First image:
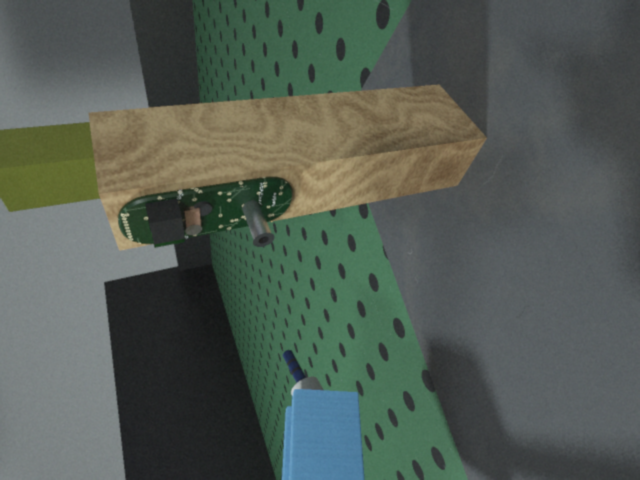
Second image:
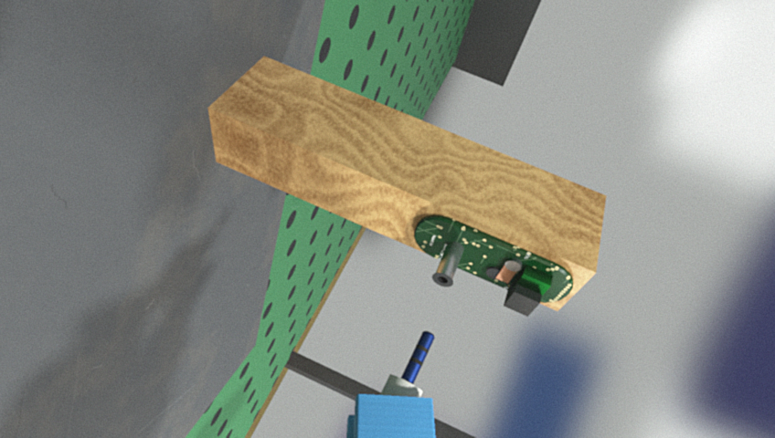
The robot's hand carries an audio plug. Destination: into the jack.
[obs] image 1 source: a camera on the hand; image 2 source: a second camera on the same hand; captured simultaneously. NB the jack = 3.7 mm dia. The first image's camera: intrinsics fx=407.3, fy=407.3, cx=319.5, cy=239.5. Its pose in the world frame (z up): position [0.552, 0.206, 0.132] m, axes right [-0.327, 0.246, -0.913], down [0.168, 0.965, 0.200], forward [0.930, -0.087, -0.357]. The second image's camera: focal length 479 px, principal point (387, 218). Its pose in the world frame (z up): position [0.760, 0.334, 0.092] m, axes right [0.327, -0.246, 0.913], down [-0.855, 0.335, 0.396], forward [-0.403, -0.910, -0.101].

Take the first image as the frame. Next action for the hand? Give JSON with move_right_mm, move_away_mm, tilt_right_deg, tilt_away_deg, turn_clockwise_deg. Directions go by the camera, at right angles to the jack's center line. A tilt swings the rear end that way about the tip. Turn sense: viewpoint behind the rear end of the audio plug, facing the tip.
{"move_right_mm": 5.8, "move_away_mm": -20.5, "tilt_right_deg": -7, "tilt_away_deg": 15, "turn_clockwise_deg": 0}
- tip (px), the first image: (286, 352)
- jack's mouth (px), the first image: (263, 239)
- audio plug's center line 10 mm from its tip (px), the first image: (299, 376)
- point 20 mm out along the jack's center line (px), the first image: (283, 290)
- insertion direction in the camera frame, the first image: [-0.37, -0.78, 0.51]
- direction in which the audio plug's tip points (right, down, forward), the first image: [-0.45, -0.57, 0.69]
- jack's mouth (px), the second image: (442, 279)
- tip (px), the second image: (429, 333)
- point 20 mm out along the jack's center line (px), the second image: (423, 329)
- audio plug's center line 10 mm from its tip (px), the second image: (413, 368)
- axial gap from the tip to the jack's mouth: 31.5 mm
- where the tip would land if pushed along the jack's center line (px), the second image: (462, 245)
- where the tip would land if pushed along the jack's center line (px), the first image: (258, 274)
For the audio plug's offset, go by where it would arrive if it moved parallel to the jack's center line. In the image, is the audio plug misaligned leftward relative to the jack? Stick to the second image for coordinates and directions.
No
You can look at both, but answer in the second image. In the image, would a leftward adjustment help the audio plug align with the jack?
Yes
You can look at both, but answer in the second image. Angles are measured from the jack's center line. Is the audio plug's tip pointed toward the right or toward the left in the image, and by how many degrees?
Toward the right, 4°
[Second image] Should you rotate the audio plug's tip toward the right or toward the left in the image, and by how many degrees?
Toward the left, 4°
